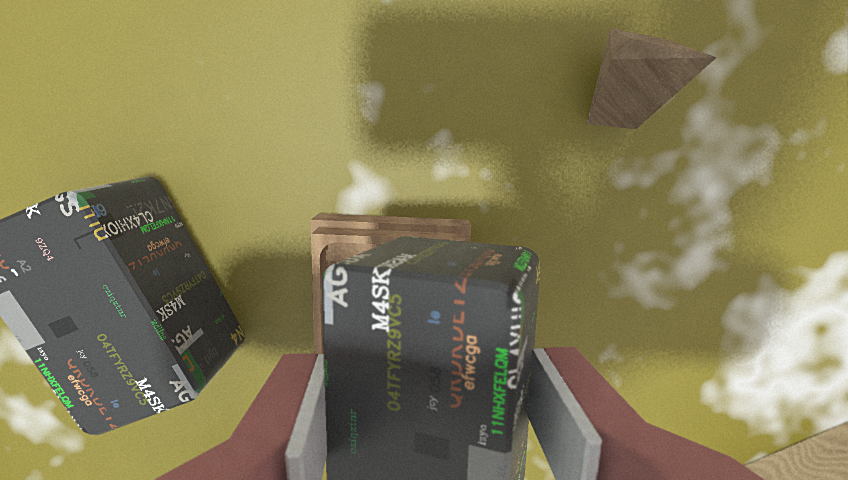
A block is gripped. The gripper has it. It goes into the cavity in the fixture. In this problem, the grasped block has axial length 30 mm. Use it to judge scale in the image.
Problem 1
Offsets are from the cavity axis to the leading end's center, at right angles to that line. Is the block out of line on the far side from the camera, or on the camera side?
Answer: On the camera side, 7 mm.
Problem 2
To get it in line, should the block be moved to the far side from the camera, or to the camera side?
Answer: To the far side from the camera, 7 mm.
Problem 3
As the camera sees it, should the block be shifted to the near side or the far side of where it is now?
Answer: the far side
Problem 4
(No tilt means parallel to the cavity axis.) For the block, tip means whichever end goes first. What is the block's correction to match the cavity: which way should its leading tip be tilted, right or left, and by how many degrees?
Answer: Left, 19.7 degrees
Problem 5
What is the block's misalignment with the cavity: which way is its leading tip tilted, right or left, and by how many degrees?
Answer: Right, 19.7 degrees
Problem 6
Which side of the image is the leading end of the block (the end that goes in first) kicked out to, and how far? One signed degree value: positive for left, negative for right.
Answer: -19.7°
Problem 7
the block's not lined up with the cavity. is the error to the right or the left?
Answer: to the right
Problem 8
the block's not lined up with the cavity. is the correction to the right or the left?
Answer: to the left
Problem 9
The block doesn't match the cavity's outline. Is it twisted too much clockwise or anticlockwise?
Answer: anticlockwise
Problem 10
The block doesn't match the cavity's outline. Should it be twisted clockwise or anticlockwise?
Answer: clockwise
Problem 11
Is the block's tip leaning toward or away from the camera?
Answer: It's leaning away from the camera.
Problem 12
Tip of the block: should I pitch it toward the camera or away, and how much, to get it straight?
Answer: Toward, 3.4°
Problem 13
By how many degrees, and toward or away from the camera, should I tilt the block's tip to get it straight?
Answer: 3.4 degrees, toward the camera.
